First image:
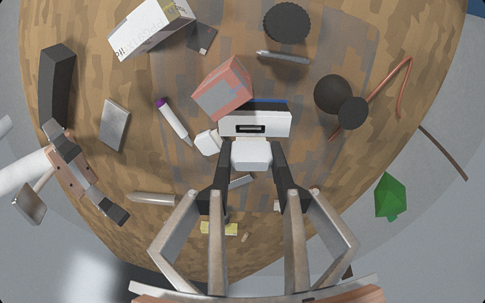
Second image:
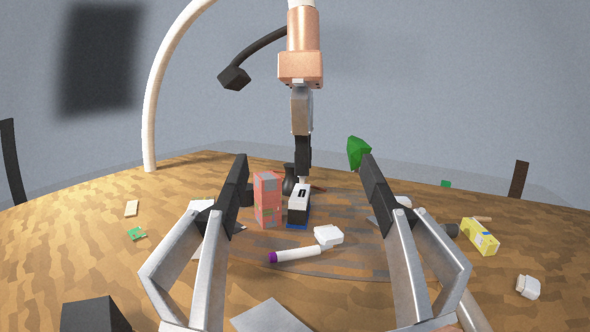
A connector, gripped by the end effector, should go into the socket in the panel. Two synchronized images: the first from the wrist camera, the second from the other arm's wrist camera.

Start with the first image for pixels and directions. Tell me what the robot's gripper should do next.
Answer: It's lined up and straight, so push it straight in.
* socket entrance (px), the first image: (250, 129)
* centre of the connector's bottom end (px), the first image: (250, 140)
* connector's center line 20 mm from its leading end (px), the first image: (251, 153)
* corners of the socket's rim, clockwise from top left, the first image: (236, 125), (264, 125), (263, 132), (236, 132)
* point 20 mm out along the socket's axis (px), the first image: (250, 139)
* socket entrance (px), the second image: (302, 193)
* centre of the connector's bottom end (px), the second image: (302, 180)
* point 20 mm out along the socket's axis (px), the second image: (302, 180)
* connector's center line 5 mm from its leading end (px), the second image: (302, 177)
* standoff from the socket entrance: 20.0 mm
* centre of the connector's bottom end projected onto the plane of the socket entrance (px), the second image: (302, 193)
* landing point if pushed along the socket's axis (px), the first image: (250, 129)

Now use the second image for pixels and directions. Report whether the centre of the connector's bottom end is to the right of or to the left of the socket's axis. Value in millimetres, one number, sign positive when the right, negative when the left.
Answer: +0.3
